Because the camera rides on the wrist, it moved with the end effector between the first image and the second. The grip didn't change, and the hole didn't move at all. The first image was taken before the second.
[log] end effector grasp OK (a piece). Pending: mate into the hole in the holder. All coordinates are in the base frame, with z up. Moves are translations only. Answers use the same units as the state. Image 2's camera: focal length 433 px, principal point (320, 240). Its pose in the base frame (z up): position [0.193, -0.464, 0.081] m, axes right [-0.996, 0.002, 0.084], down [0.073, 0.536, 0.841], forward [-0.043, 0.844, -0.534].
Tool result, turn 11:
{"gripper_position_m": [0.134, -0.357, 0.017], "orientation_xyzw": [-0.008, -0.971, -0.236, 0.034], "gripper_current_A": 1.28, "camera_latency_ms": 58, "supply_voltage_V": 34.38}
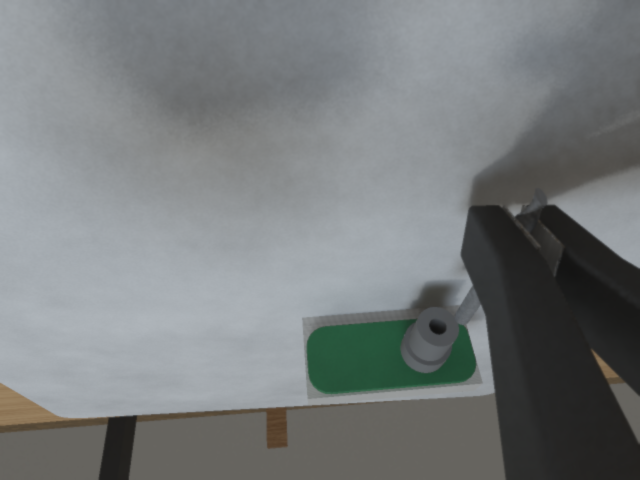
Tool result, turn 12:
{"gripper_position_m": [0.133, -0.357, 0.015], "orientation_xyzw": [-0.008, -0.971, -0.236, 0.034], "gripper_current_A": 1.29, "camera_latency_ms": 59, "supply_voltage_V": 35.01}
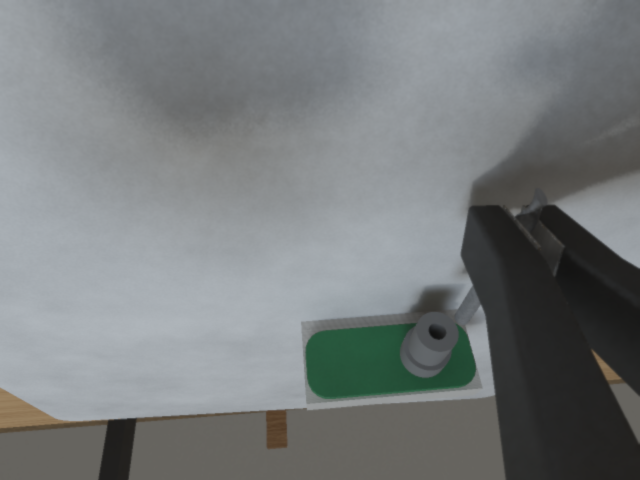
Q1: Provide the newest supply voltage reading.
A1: 35.01 V
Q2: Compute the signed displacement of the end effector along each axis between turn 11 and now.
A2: [-0.001, 0.000, -0.002]
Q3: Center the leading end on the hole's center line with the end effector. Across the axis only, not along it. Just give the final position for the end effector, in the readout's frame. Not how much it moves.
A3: [0.140, -0.357, 0.016]
